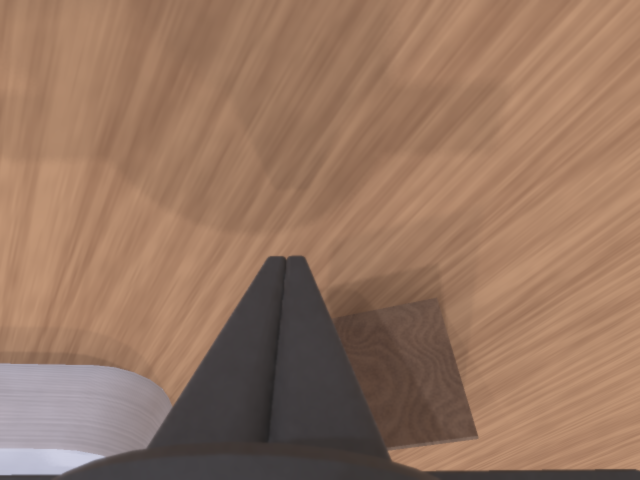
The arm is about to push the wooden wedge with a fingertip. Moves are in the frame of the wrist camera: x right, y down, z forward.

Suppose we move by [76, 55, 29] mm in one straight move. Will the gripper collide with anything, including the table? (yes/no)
yes

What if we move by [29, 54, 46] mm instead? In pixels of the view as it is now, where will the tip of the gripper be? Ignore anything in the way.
[373, 399]
